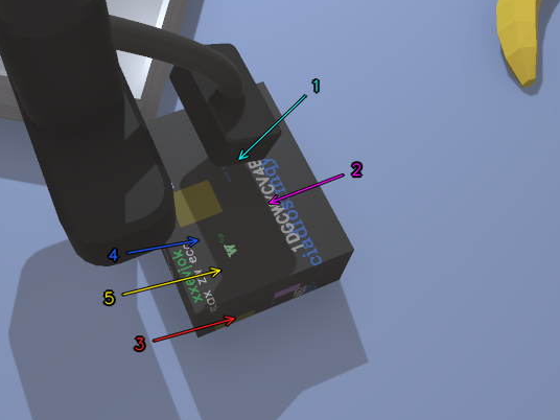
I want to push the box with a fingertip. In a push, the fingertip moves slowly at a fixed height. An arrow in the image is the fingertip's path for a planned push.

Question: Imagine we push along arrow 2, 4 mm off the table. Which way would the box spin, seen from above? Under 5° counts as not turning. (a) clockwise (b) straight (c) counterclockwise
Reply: b

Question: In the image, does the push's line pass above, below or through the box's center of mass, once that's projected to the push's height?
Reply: Through it
